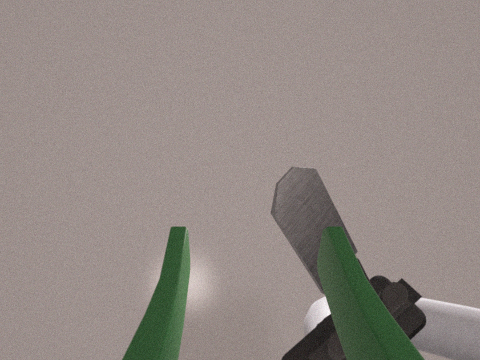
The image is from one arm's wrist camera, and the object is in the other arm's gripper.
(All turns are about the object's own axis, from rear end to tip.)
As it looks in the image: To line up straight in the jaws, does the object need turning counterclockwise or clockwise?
clockwise
